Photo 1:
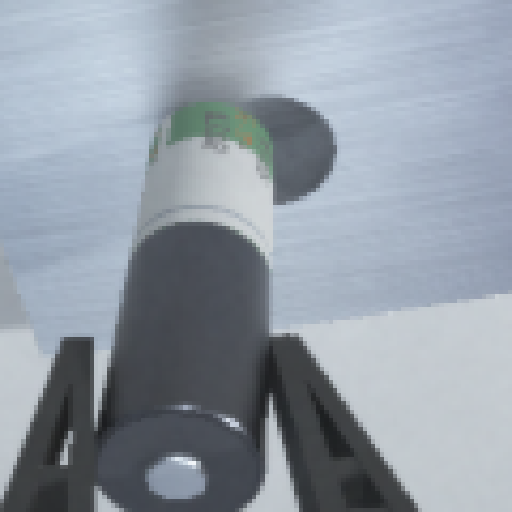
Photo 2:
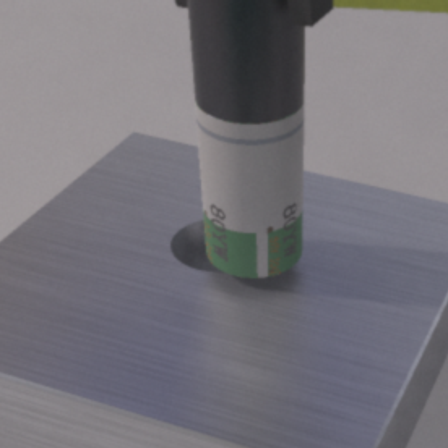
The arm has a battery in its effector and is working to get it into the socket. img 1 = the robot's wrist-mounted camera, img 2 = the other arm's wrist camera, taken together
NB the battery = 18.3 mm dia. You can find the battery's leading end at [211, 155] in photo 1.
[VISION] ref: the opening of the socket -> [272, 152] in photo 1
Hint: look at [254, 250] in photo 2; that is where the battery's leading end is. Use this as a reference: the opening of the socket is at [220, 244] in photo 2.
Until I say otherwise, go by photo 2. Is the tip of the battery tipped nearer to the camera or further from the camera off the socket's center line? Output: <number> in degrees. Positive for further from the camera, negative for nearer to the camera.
2

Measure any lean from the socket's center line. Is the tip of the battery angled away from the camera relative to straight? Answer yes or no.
yes

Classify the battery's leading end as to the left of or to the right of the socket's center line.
right

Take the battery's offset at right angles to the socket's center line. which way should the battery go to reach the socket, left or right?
left

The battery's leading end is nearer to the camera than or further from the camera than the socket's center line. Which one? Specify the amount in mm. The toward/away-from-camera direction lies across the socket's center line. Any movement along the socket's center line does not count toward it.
6.2 mm nearer

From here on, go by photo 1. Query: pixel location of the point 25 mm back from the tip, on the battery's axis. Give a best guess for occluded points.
[201, 252]

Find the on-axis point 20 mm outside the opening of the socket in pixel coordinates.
[273, 230]

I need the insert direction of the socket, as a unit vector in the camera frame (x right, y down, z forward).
[0.11, -0.46, 0.88]

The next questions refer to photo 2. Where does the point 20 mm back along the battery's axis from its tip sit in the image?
[251, 157]

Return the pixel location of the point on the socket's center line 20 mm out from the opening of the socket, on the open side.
[215, 151]

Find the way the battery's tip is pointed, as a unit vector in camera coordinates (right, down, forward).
[-0.04, 0.72, 0.70]

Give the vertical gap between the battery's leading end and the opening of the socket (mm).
2.5

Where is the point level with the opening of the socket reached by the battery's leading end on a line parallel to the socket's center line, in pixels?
[254, 261]

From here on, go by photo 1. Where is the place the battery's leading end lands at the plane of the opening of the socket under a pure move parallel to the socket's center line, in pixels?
[212, 146]

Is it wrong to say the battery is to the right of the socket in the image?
Yes
